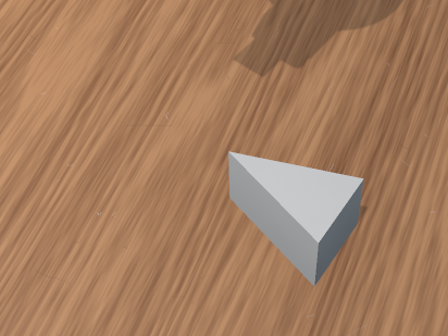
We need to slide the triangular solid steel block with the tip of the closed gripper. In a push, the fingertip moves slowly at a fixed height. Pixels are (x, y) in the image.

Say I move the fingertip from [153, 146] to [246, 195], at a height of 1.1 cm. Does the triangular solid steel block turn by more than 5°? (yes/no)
no
